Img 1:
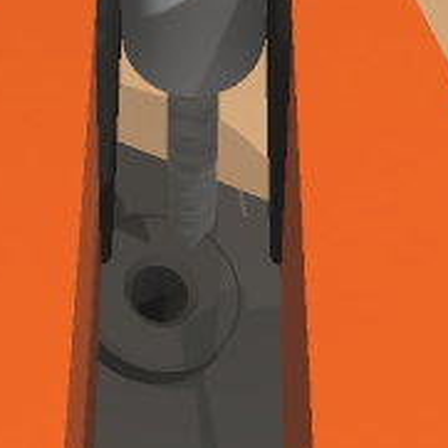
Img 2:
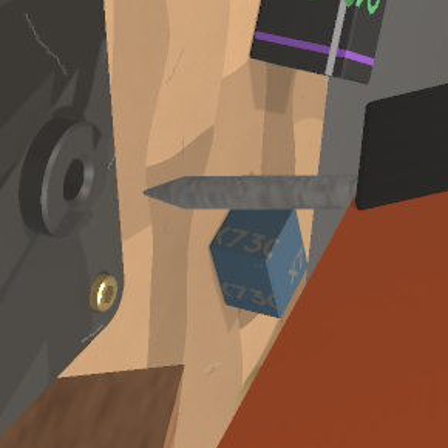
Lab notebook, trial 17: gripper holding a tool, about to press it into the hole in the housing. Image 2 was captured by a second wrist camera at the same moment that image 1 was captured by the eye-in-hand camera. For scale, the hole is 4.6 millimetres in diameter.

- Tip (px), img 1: (191, 244)
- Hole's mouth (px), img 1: (161, 290)
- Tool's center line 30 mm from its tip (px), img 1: (193, 40)
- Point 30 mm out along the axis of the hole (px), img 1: (289, 118)
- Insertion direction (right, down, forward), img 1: [-0.31, 0.46, 0.83]
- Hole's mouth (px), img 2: (78, 181)
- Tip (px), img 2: (144, 192)
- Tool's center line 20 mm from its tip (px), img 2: (311, 192)
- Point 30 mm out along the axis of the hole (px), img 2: (345, 245)
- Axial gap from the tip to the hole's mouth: 7 mm
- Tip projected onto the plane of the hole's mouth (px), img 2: (81, 177)
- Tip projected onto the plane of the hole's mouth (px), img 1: (163, 282)
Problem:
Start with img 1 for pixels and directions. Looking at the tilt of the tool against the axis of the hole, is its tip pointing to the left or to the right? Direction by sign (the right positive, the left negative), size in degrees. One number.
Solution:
16
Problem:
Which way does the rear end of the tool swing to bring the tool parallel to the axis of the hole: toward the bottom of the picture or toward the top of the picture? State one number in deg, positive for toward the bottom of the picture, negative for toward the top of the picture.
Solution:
1
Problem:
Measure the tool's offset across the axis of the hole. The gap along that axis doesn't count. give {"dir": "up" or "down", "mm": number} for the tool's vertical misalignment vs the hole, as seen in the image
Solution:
{"dir": "up", "mm": 1}
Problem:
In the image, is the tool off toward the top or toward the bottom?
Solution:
Top
